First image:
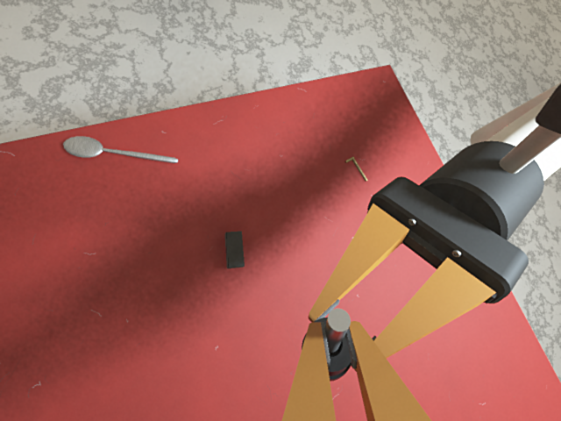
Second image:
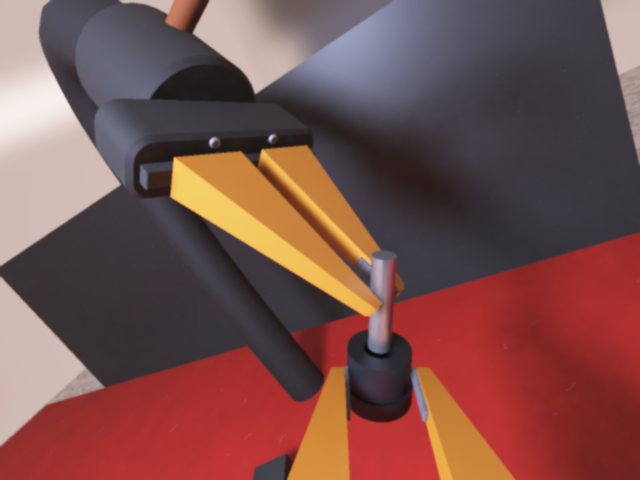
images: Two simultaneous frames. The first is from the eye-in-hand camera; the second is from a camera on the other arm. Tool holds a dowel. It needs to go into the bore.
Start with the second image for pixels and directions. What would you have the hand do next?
It's lined up and straight, so guide it straight in.
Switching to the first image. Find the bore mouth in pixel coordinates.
(330, 343)
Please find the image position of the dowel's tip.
(330, 342)
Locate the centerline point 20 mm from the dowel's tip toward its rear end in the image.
(334, 332)
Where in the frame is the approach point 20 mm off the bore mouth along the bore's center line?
(333, 333)
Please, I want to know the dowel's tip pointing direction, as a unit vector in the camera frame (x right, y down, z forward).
[0.03, 0.61, 0.79]
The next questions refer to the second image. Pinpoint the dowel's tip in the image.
(379, 345)
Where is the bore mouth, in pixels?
(379, 347)
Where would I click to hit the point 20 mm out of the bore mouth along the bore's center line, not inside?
(381, 305)
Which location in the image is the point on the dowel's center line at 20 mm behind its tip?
(381, 303)
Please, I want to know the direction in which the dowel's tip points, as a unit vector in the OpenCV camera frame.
[0.01, 0.95, 0.32]
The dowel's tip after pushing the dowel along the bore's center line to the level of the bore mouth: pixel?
(379, 347)
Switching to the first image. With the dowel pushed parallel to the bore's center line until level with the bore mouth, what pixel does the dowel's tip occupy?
(330, 343)
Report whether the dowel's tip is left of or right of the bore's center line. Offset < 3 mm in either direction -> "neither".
neither
